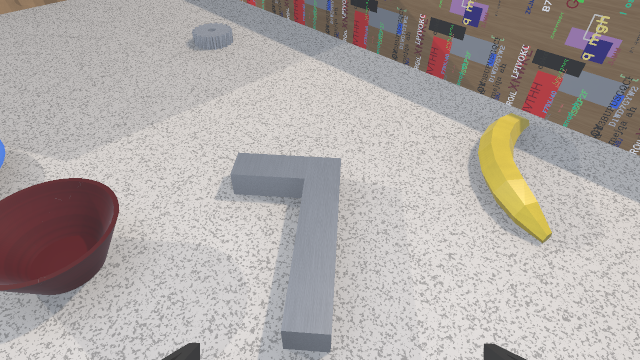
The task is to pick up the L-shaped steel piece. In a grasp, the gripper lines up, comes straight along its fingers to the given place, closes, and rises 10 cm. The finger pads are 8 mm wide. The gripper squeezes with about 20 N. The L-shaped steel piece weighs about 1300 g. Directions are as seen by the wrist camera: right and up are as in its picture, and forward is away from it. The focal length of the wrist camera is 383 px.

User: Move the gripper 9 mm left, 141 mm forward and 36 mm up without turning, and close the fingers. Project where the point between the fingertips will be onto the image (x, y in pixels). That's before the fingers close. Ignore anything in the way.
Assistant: (318, 220)

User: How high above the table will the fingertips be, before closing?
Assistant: 26 mm

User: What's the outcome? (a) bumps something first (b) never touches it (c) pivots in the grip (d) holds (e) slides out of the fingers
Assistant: e

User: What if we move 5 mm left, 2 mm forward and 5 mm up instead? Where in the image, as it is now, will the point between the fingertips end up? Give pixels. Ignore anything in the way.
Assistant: (329, 337)

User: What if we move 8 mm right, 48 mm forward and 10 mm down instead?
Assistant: (352, 329)

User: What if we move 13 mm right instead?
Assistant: (376, 352)
